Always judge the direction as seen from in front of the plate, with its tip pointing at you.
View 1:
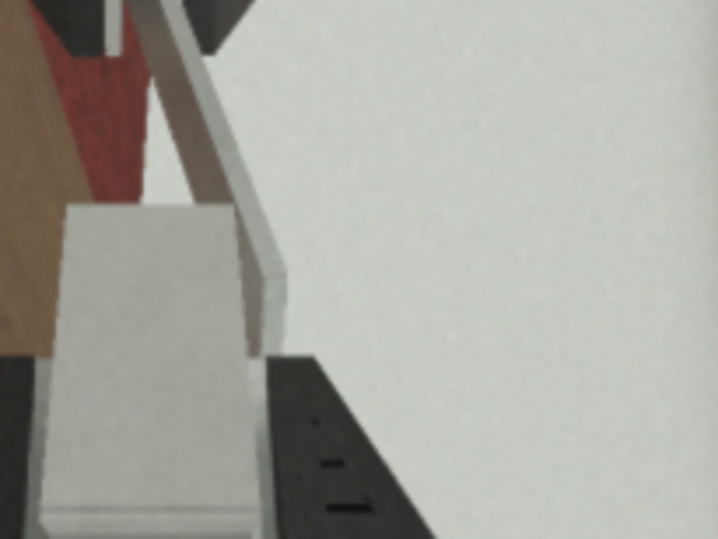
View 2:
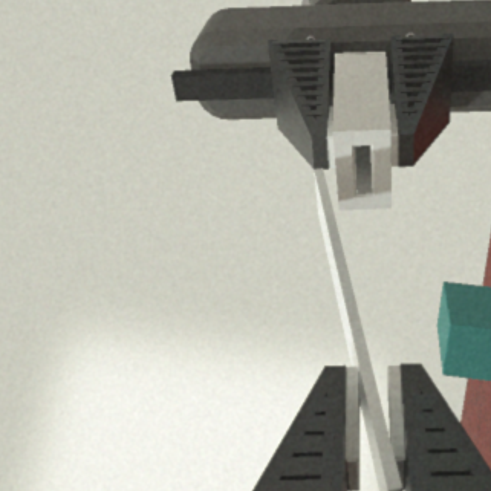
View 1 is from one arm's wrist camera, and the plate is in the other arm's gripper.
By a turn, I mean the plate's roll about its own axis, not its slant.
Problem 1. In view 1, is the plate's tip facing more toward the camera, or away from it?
Toward
